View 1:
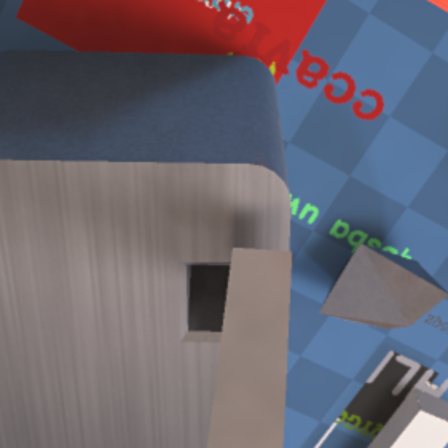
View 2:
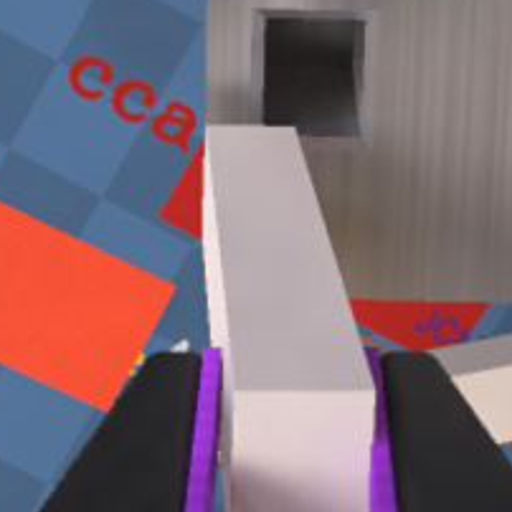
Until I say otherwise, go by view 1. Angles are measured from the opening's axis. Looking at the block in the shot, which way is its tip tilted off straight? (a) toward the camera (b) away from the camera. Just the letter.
a

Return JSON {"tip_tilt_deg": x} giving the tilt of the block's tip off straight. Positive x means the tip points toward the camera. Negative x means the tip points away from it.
{"tip_tilt_deg": 3.3}

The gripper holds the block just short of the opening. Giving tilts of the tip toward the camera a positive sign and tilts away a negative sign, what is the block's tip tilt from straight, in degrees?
+3.3°

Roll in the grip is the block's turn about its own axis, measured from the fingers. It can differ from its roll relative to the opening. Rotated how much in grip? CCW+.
-2.4°

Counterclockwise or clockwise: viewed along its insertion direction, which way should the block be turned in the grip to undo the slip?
It should be turned counterclockwise in the grip.

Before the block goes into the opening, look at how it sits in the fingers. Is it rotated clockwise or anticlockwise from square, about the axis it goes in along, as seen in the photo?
It's rotated clockwise from square.

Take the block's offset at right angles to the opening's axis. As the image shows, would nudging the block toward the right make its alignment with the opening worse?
Yes

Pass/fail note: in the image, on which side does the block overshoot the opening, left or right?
Right

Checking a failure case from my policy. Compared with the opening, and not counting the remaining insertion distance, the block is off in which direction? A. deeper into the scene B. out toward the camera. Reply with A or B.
B

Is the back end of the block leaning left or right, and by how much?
Left, 4.8°

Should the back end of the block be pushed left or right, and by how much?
Right, 4.8°

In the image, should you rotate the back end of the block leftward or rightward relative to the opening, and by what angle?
Rightward, 4.8°
